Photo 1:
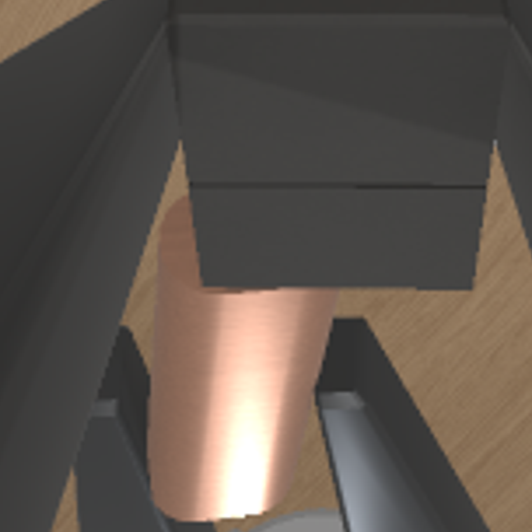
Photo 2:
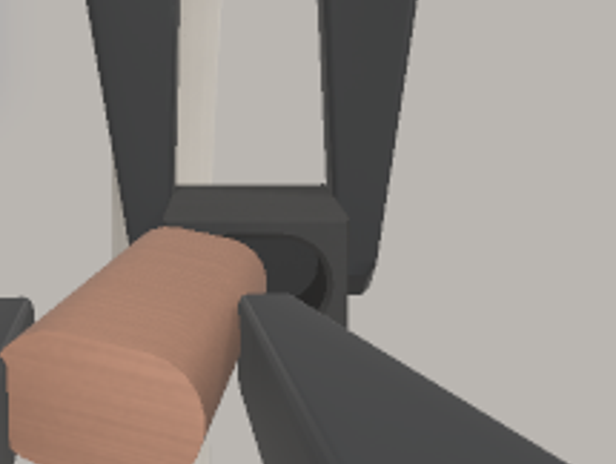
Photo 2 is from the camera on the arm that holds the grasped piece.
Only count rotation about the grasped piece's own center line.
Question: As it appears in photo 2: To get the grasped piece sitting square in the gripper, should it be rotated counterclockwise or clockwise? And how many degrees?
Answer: counterclockwise, 11°

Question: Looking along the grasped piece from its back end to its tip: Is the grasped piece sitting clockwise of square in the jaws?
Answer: yes

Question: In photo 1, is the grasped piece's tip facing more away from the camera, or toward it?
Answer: toward
